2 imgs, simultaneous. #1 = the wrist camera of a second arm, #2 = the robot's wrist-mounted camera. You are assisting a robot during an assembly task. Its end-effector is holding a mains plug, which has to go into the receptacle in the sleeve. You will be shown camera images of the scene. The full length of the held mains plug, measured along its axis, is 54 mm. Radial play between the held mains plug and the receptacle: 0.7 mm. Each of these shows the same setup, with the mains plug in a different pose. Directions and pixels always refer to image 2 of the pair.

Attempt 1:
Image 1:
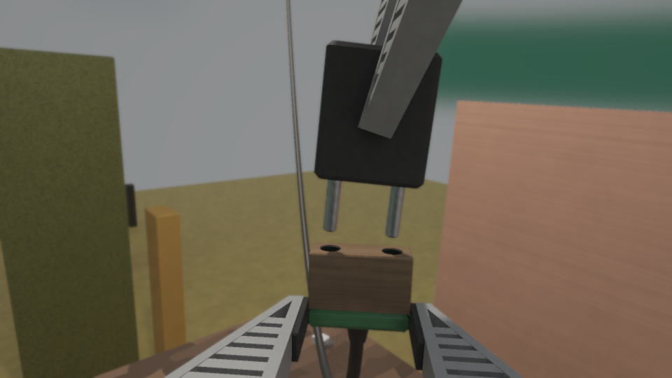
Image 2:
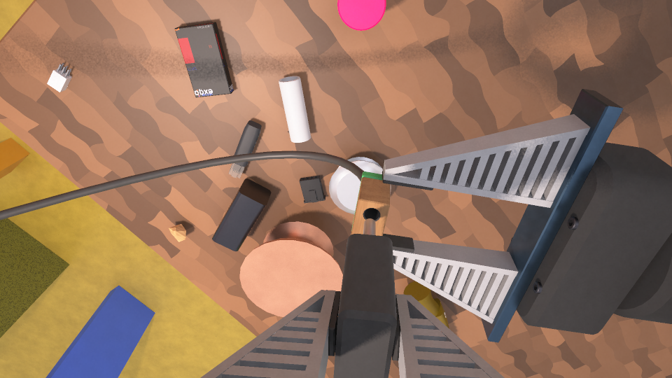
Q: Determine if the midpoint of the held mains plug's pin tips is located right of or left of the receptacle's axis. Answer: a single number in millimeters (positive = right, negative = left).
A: 0.5

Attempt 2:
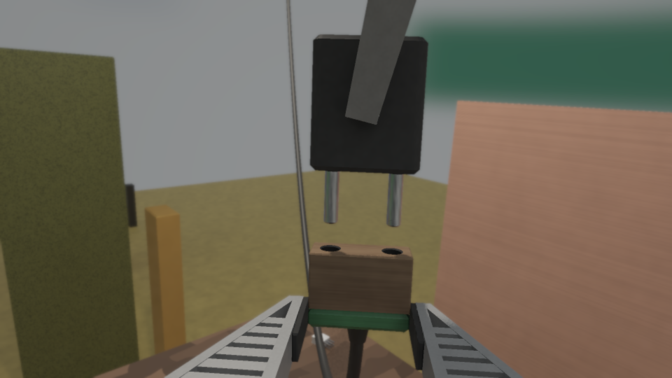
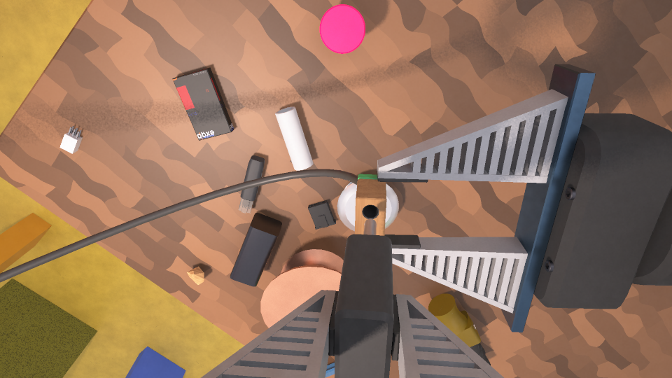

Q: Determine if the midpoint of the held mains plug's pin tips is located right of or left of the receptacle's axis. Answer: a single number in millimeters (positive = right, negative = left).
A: 0.1

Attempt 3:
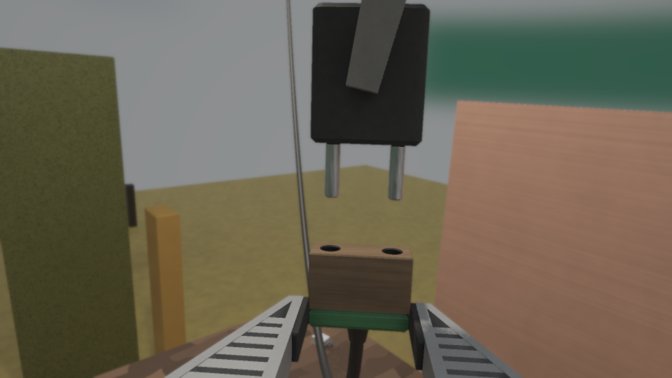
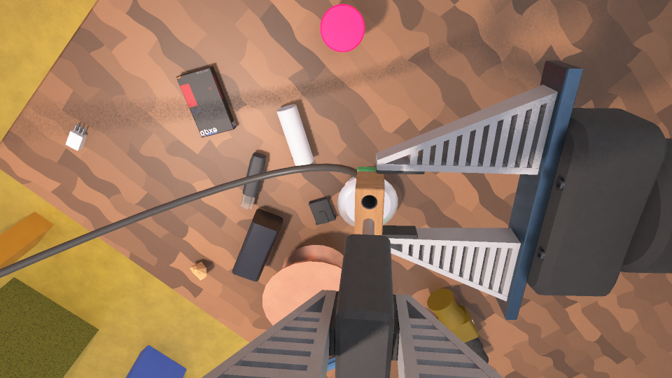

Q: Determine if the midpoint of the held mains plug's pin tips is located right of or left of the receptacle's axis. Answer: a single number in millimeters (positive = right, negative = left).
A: 0.0
